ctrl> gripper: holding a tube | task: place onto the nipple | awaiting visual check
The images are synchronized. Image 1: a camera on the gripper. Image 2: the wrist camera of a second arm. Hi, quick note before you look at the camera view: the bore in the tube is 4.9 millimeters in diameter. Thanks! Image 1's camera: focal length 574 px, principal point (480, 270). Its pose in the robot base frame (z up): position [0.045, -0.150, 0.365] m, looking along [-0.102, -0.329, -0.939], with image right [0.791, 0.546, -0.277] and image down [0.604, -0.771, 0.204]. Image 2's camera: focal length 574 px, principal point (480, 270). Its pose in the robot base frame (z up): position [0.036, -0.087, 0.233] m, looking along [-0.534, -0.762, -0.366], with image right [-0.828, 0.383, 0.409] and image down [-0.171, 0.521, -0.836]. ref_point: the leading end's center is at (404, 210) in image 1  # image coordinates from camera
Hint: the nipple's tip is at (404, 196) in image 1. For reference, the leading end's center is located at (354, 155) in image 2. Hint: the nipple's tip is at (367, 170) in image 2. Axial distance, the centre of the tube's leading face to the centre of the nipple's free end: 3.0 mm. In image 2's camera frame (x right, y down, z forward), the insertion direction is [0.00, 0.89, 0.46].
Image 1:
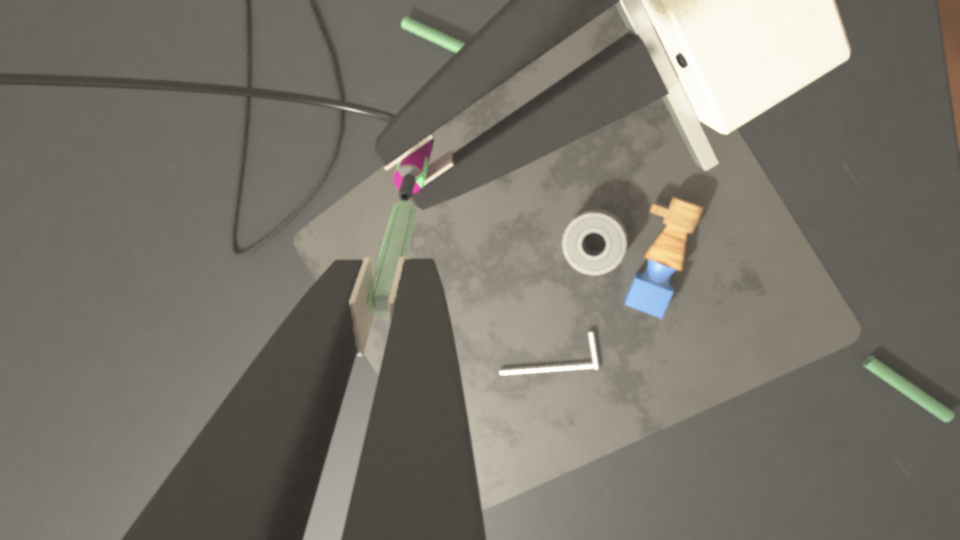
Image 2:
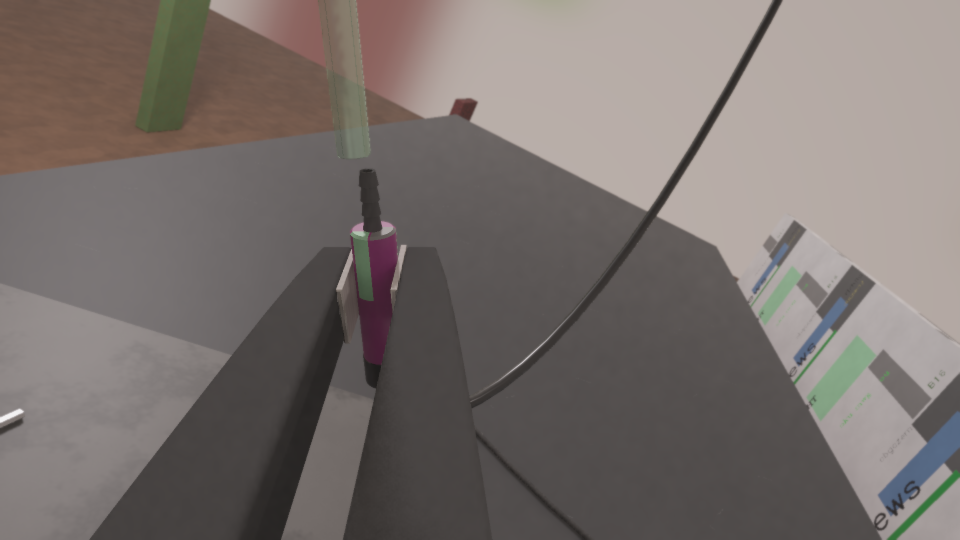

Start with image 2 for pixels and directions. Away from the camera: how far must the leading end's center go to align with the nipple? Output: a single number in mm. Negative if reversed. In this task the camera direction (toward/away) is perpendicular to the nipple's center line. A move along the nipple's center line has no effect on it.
-3
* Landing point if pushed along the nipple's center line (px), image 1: (405, 206)
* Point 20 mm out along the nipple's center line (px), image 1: (396, 224)
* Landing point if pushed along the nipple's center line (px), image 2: (355, 168)
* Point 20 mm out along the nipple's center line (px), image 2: (358, 76)
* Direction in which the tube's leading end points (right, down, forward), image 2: [0.01, 0.89, 0.47]
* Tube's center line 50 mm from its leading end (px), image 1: (382, 297)
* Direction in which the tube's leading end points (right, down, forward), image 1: [-0.01, -0.51, 0.86]

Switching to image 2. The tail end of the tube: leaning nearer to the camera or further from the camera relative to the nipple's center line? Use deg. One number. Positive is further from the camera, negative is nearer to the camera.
0
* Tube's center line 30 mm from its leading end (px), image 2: (337, 7)
